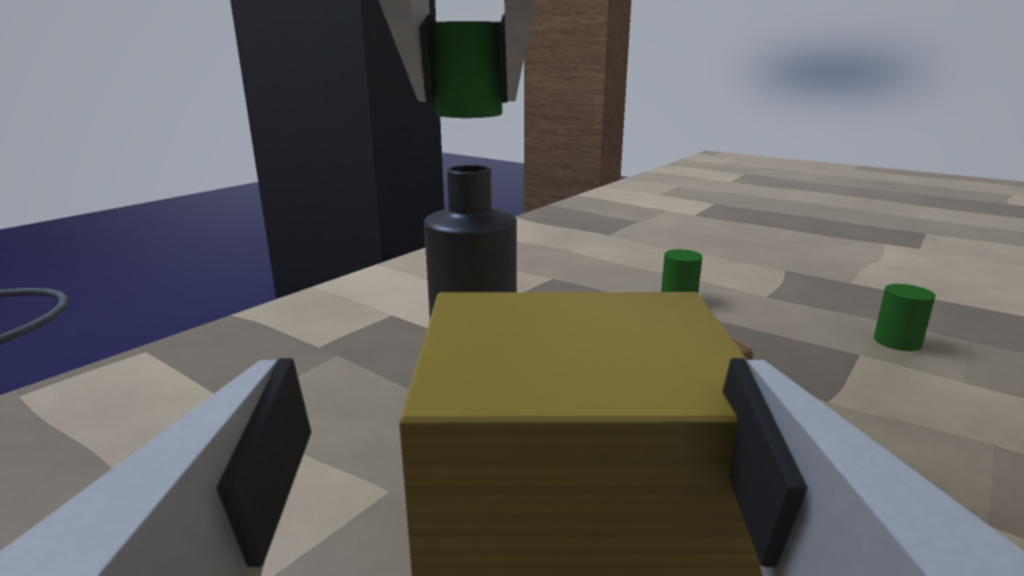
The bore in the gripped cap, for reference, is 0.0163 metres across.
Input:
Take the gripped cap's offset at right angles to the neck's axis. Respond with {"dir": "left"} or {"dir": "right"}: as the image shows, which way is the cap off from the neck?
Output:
{"dir": "right"}
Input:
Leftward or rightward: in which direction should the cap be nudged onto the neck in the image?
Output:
Leftward
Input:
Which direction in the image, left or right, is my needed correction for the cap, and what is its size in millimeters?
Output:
Left, 0.6 mm
